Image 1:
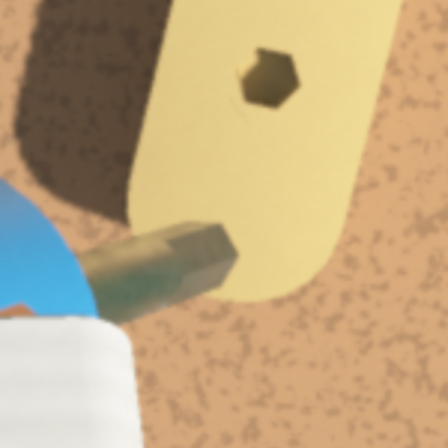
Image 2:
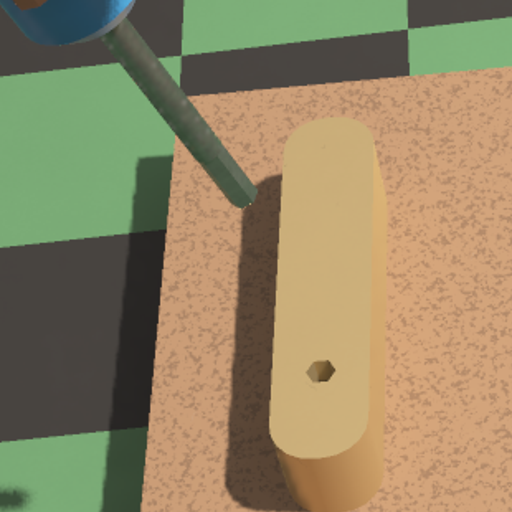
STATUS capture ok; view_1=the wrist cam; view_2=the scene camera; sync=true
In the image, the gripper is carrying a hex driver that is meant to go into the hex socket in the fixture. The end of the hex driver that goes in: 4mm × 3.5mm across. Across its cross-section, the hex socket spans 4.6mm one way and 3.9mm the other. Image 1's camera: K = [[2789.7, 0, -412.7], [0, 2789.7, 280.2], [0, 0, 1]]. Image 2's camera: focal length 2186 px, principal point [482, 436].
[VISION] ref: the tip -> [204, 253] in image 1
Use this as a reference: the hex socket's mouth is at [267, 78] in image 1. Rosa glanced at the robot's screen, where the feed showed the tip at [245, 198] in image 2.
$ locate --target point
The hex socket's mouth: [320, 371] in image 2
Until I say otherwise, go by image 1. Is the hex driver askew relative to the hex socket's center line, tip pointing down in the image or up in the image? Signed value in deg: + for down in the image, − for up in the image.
+3.1
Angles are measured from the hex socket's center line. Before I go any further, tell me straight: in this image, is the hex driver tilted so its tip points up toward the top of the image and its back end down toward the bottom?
No
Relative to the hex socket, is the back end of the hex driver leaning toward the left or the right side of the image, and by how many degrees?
Toward the left side, 16.3 degrees
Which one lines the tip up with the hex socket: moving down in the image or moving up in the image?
Up
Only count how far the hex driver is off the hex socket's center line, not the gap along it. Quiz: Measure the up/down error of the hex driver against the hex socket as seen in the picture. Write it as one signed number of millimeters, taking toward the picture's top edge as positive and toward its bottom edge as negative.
-4.3 mm
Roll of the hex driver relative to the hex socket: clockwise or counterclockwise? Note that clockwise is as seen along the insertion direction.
Counterclockwise
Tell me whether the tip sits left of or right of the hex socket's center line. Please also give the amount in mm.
Left, 3.0 mm
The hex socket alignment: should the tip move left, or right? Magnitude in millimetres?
Right, 3.0 mm
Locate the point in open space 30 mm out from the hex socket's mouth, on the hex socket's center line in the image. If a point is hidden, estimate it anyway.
[265, 139]
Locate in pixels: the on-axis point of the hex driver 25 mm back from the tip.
[37, 311]
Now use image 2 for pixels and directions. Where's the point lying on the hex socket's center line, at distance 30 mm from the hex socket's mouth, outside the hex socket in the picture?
[283, 240]
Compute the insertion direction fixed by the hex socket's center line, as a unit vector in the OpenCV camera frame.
[0.11, 0.58, 0.81]
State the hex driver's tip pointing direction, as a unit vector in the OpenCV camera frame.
[0.39, 0.53, 0.75]
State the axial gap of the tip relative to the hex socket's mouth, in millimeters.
44.3 mm
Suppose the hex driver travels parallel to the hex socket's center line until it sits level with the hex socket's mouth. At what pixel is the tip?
[306, 398]
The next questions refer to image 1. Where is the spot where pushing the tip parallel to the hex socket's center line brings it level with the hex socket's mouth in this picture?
[221, 138]
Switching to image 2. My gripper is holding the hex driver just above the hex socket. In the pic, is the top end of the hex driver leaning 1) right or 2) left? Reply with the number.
2
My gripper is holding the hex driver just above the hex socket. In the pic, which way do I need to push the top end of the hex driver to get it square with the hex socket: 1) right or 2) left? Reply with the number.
1
